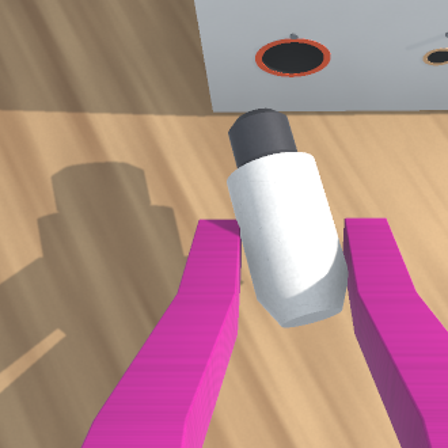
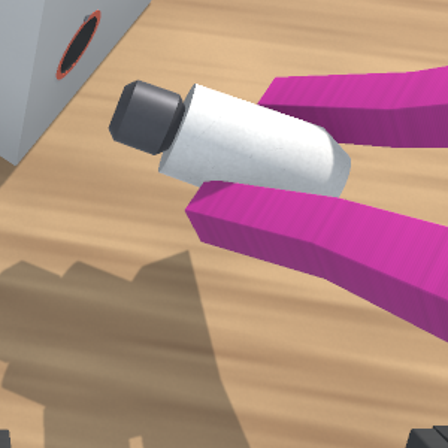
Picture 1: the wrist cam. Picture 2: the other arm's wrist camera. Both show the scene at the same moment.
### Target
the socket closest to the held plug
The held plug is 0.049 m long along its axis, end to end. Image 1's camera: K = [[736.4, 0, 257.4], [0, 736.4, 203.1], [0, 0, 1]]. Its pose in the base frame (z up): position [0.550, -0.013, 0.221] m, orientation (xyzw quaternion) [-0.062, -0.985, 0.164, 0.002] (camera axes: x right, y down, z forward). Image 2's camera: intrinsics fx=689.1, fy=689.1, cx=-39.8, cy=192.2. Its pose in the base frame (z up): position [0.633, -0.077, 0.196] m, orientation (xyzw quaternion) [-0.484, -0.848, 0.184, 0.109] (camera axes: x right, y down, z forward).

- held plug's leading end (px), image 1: [255, 118]
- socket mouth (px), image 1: [292, 58]
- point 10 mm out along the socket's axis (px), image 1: [293, 95]
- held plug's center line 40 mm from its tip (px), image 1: [300, 279]
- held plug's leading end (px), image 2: [116, 107]
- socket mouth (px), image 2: [78, 45]
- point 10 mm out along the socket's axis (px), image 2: [114, 67]
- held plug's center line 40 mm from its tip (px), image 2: [292, 169]
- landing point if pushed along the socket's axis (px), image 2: [57, 70]
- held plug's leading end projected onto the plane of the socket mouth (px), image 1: [255, 58]
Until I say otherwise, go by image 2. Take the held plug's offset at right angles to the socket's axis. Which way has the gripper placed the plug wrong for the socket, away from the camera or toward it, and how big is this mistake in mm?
Toward the camera, 5.2 mm.
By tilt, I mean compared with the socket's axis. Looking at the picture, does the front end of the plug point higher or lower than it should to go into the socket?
lower
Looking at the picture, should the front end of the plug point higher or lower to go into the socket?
higher
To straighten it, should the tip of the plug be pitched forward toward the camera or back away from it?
The tip should be pitched back away from the camera.
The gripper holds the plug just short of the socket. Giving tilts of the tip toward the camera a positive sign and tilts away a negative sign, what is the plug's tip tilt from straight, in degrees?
+8.3°
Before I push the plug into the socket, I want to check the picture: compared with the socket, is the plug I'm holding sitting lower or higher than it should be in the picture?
lower
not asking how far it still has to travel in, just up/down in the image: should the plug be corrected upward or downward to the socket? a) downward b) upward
b
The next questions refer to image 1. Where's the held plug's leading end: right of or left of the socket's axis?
left
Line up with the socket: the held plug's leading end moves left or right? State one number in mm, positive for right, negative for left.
9.0
